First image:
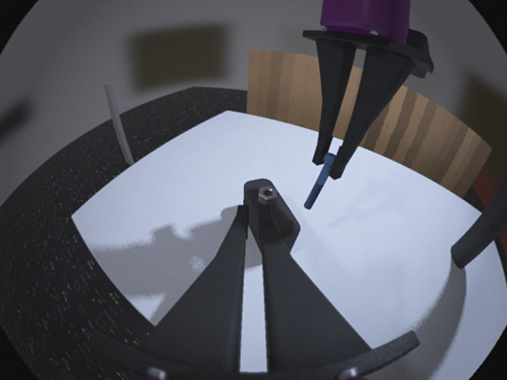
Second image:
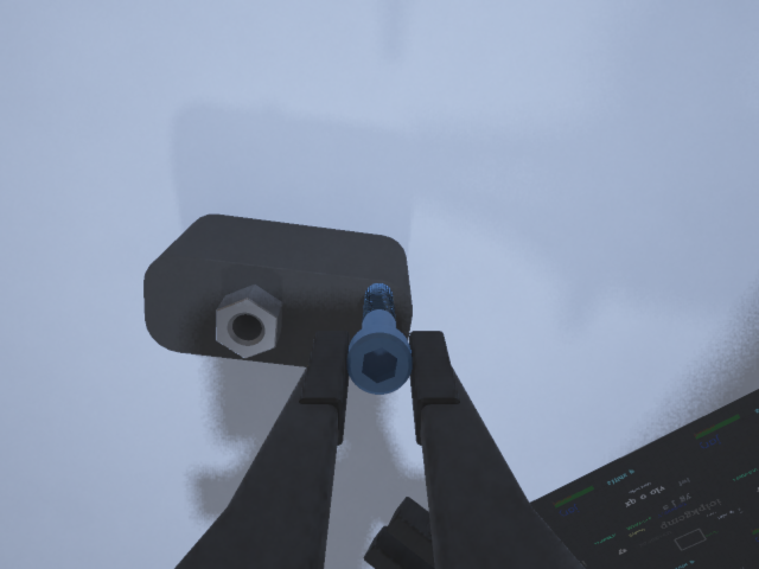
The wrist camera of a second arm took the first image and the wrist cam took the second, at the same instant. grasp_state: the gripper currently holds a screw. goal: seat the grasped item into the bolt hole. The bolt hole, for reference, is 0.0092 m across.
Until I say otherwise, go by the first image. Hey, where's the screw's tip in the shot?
[307, 206]
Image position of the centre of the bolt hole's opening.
[268, 192]
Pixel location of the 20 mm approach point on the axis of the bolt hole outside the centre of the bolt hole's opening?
[270, 177]
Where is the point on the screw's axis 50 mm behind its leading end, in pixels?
[331, 160]
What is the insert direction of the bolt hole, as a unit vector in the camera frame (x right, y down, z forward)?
[-0.05, 0.73, 0.68]
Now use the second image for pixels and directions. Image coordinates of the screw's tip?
[378, 296]
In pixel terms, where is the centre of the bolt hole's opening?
[246, 329]
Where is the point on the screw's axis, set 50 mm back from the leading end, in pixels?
[379, 358]
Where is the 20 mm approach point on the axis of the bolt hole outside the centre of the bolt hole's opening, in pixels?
[230, 363]
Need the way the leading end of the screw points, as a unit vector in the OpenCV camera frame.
[0.00, -0.22, 0.98]
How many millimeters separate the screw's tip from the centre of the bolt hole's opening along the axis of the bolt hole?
10.2 mm
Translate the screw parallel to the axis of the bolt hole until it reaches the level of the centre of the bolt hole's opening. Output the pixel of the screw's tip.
[378, 281]
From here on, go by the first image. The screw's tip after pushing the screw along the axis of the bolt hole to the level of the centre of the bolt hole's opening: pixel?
[304, 213]
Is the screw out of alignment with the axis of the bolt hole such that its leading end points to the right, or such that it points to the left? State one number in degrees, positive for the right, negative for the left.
-7.8
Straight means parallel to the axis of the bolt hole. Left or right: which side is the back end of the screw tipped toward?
Right
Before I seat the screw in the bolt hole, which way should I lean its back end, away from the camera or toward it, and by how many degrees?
Toward the camera, by 7.7 degrees.
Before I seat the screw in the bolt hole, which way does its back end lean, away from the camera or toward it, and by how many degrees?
Away from the camera, by 7.7 degrees.
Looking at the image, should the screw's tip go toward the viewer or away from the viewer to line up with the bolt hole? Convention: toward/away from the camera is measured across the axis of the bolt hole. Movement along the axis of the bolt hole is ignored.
Away
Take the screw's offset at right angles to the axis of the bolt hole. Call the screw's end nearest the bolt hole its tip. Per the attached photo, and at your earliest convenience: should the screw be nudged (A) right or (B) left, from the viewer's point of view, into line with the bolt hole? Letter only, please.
B
